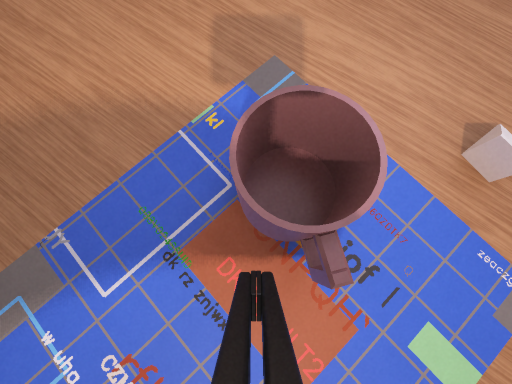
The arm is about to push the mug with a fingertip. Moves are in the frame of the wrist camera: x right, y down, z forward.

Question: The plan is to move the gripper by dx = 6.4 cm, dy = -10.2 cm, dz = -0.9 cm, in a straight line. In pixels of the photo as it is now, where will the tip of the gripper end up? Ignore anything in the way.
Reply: (392, 72)

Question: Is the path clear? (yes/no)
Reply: no

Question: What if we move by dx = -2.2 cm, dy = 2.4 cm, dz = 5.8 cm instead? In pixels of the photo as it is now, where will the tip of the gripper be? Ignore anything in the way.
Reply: (226, 287)

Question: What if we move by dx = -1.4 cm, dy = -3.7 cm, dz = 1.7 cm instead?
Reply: (232, 207)

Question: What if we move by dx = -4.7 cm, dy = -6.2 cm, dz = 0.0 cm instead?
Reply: (163, 160)
